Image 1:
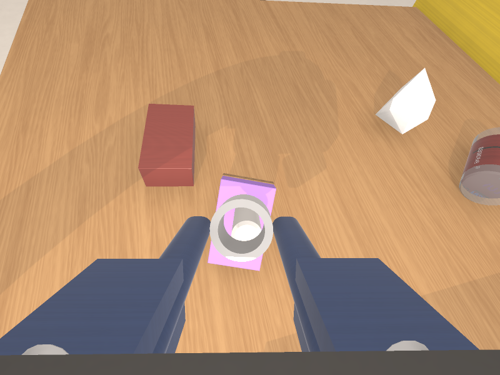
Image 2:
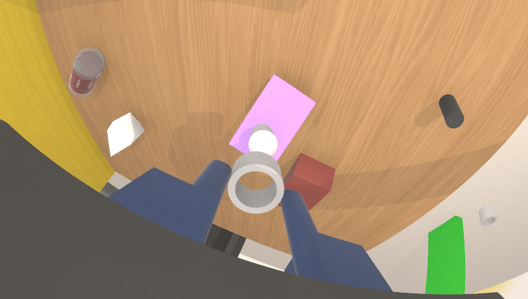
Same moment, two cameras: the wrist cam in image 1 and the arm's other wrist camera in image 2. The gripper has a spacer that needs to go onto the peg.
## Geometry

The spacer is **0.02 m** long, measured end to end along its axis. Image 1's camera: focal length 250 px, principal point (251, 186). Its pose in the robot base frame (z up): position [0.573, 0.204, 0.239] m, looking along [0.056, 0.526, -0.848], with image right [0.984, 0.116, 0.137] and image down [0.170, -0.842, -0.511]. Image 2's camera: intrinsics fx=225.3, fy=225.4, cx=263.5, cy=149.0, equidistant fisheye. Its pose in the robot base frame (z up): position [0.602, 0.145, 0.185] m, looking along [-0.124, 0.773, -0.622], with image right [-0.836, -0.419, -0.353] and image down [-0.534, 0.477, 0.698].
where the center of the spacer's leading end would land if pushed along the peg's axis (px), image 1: (243, 212)
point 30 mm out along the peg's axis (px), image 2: (264, 154)
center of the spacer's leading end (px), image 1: (243, 221)
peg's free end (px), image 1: (246, 236)
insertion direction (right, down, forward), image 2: [-0.02, -0.19, 0.98]
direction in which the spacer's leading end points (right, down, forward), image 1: [0.03, -0.08, 1.00]
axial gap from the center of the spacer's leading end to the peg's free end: 16.6 mm
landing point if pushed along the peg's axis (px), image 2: (256, 167)
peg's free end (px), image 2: (263, 145)
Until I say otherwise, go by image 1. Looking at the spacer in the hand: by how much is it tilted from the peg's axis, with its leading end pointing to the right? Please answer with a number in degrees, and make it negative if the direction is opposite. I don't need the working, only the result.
3
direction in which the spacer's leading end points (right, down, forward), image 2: [-0.02, -0.31, 0.95]
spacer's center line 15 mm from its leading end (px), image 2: (256, 185)
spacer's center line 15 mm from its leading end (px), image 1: (242, 227)
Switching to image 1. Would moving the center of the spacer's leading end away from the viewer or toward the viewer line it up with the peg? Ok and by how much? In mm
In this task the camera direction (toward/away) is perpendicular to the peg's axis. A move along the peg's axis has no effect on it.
15.8 mm away
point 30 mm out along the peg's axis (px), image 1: (247, 259)
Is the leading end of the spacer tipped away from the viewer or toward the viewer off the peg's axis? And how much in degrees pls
6° away
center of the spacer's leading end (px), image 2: (256, 174)
